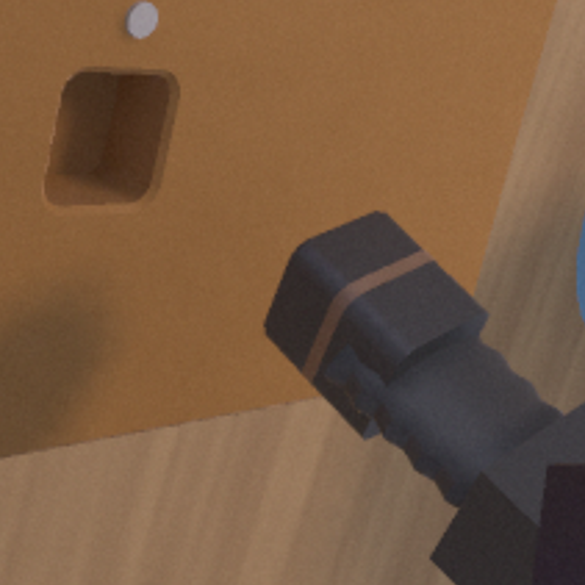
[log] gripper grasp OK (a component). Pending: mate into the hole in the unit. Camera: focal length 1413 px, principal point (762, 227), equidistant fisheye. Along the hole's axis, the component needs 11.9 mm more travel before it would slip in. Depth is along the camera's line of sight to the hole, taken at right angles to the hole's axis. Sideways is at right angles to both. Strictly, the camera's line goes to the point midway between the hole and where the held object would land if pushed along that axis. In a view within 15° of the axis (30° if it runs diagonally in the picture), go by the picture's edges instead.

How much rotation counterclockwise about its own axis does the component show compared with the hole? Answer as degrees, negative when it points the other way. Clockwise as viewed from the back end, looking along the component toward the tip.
14

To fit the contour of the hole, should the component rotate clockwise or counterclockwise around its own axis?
Clockwise

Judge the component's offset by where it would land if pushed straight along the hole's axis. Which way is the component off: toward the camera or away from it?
Away from the camera, 7.4 mm.

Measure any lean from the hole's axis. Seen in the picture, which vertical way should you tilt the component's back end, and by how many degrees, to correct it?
Up, 16°

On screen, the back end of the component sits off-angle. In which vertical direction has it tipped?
Down

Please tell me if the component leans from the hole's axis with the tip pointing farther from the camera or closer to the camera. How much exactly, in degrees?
Closer, 15°

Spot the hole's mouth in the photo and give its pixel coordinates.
(112, 142)

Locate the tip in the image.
(322, 270)

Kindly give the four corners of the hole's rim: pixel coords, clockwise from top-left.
(70, 73), (178, 77), (151, 205), (44, 209)

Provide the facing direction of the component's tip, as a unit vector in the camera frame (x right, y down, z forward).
[-0.73, -0.65, 0.20]

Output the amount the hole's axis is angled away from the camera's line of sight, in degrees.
41°

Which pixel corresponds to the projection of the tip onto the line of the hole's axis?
(245, 218)

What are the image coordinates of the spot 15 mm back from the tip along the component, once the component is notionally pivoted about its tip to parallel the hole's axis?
(532, 385)

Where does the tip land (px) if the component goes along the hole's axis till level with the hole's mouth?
(189, 194)

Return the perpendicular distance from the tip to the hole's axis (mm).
7.4 mm
